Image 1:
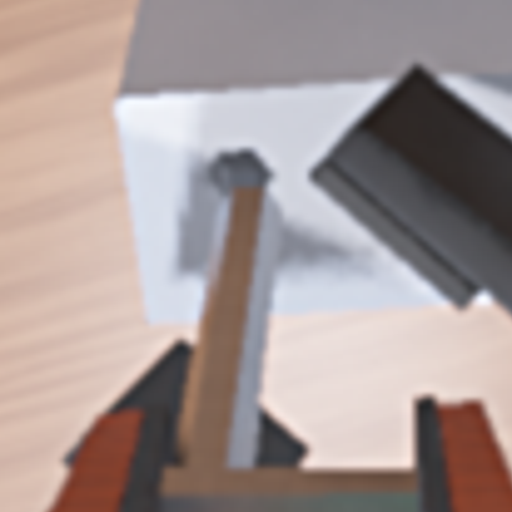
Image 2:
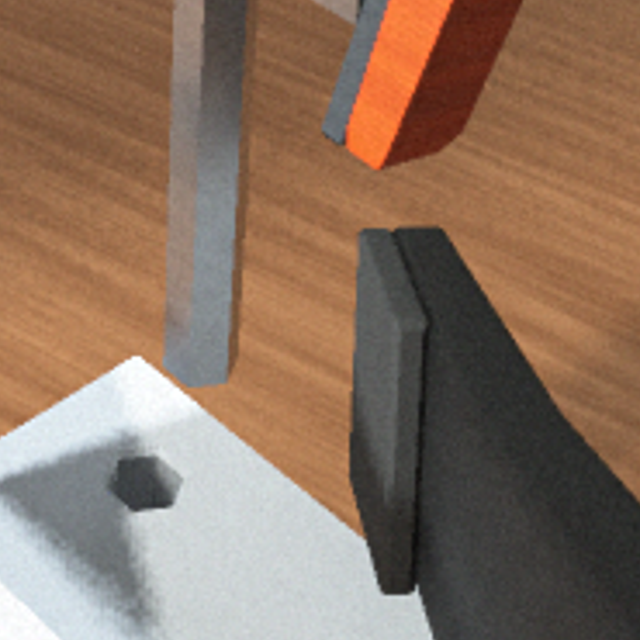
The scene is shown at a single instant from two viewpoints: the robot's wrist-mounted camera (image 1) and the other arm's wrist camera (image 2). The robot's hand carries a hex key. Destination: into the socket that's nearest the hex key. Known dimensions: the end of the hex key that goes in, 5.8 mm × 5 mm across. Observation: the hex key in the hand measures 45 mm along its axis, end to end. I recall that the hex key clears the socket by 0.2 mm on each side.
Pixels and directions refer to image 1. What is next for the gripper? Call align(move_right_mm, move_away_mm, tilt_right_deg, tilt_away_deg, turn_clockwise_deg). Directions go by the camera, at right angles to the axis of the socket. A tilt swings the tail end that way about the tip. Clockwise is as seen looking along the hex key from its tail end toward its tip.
align(-1.3, 3.2, 2, -2, -2)
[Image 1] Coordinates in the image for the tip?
x=251, y=209
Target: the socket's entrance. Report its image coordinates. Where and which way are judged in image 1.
x=240, y=177
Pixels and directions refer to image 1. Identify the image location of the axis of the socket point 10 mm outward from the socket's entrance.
x=234, y=229
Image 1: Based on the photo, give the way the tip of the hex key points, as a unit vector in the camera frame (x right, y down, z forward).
[0.04, -0.52, 0.85]
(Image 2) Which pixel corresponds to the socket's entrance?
x=145, y=478
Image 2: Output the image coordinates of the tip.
x=200, y=365
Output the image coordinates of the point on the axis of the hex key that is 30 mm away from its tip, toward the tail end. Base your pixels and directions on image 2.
x=214, y=45
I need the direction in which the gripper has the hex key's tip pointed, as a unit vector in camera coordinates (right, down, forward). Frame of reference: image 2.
[0.01, 0.83, 0.56]
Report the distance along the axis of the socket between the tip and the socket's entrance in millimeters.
12.0 mm
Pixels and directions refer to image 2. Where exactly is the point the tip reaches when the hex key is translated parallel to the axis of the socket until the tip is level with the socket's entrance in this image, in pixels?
x=188, y=474
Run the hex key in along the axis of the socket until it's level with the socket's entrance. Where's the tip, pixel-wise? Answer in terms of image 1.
x=256, y=148
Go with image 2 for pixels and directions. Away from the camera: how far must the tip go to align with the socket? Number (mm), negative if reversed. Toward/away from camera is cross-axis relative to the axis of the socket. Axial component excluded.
-1.0
